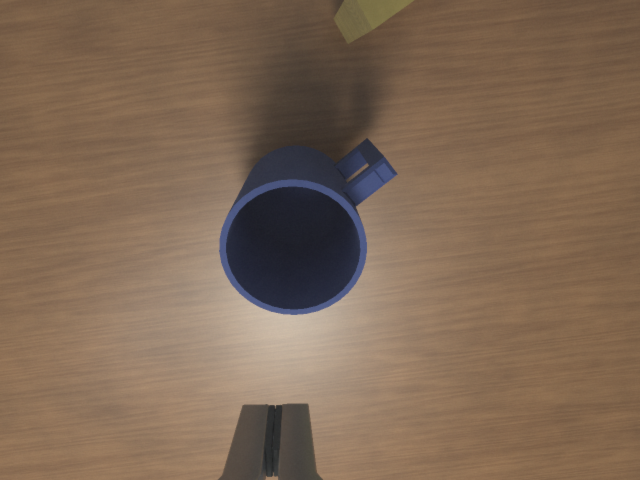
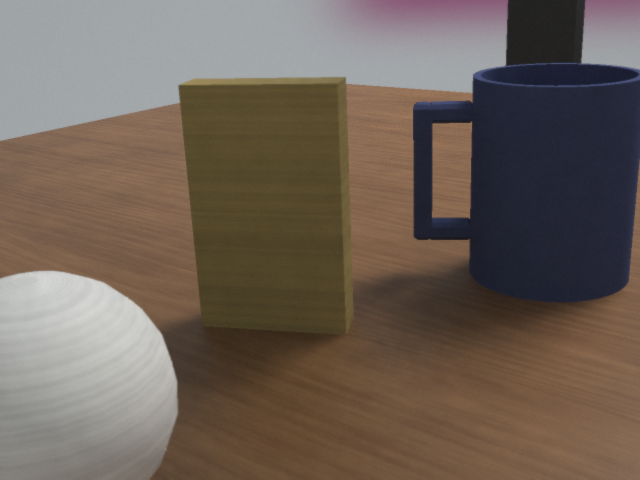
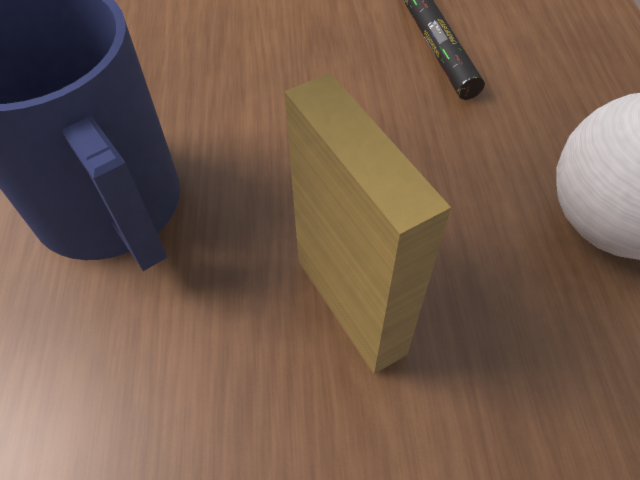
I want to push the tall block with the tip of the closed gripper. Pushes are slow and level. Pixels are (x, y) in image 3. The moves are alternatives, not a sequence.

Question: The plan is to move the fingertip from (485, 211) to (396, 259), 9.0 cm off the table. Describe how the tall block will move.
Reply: It starts to tip over.

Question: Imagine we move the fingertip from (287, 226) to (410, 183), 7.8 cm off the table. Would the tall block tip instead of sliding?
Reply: Yes
